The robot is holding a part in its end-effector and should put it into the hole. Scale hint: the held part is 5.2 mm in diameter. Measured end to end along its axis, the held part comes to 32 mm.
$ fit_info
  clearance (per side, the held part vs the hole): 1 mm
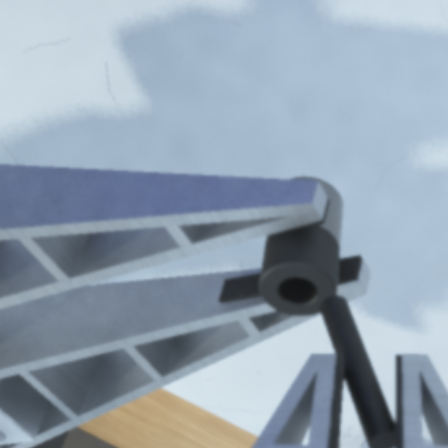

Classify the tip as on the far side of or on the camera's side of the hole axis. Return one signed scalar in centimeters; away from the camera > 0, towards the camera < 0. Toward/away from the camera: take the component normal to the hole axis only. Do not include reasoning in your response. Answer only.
-0.3

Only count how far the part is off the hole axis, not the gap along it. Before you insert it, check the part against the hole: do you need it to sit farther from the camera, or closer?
Farther

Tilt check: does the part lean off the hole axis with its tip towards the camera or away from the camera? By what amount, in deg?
away, 7°

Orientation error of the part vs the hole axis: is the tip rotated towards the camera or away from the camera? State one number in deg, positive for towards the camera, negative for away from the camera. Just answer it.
-7

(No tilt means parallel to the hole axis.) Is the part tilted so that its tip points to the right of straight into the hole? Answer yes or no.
no

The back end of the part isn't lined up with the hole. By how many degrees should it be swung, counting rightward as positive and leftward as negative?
-17°

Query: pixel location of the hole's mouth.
(297, 291)

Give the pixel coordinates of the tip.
(333, 306)

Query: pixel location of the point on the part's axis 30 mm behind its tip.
(380, 432)

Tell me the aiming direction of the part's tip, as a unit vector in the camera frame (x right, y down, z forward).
[-0.27, -0.71, 0.65]

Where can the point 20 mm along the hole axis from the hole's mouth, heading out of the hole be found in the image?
(288, 377)

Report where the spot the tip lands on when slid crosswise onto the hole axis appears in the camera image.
(295, 315)

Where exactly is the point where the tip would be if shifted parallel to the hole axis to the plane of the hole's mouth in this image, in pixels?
(335, 282)

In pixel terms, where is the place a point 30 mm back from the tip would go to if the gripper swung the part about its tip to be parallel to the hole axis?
(322, 447)

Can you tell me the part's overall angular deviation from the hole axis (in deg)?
18°
